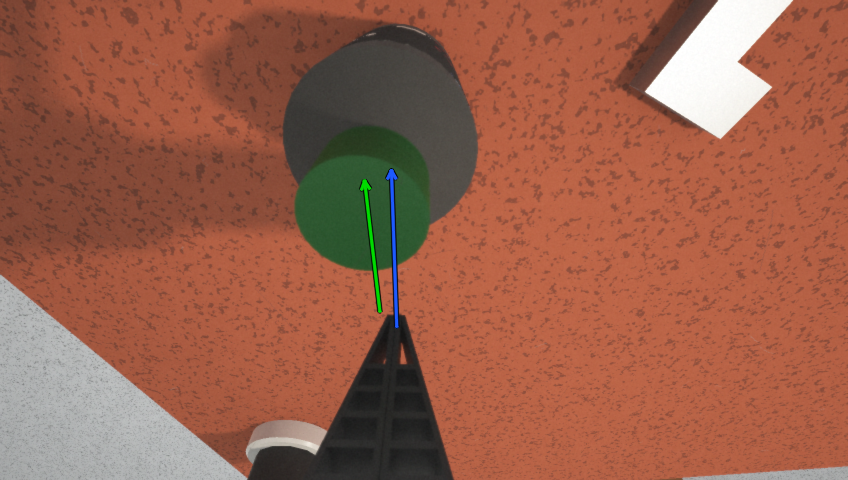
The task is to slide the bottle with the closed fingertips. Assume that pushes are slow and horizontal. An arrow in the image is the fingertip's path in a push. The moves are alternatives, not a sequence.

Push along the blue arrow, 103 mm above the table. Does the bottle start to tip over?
Yes

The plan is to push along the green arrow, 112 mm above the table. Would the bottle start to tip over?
Yes
